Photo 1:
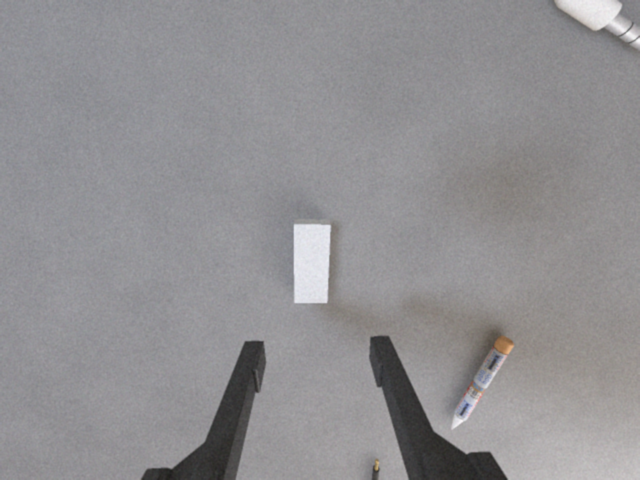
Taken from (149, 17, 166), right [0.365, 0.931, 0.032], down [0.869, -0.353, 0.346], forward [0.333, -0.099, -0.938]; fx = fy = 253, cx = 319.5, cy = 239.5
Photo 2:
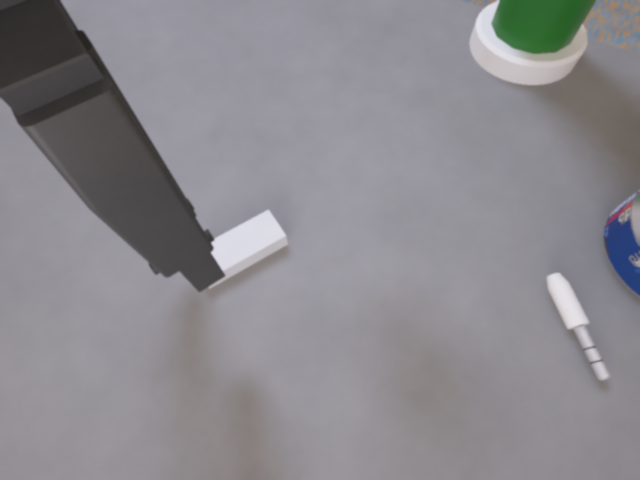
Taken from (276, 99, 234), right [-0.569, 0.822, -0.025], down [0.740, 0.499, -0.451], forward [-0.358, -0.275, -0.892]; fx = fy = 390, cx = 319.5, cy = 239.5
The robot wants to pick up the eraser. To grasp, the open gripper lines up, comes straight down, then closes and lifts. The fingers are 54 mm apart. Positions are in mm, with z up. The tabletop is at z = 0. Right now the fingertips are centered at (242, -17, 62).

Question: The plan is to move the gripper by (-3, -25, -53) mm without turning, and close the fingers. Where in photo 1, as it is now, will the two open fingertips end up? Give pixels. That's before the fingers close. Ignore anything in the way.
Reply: (244, 302) and (320, 299)

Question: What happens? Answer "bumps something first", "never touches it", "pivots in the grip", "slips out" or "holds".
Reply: bumps something first
